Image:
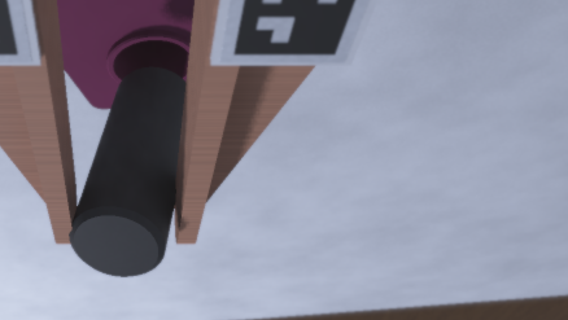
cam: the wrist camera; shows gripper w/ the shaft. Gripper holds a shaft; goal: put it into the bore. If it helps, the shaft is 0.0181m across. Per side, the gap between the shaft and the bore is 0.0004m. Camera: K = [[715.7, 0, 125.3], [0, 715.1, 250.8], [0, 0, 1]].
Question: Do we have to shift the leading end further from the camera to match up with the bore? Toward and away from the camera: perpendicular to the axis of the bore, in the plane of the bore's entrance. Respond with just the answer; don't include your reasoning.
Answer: yes
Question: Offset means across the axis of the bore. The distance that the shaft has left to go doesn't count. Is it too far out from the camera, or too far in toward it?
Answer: Too far in toward the camera, 3 mm.
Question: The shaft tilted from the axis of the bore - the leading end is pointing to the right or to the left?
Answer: right
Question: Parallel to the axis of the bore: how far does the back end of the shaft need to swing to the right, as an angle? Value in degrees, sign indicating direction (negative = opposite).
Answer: 10
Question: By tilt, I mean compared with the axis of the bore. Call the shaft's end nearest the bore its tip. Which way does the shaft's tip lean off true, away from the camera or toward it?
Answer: Away
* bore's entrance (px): (152, 65)
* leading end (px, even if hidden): (155, 99)
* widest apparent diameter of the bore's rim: 79 px
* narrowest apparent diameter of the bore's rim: 48 px
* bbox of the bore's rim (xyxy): [113, 40, 191, 88]
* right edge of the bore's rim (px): (191, 62)
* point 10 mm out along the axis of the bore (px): (154, 100)
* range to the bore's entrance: 17.7 cm
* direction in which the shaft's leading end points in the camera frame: [0.18, -0.71, 0.68]
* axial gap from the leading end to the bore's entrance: 1.1 cm
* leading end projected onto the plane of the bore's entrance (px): (153, 57)
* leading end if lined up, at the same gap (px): (154, 106)
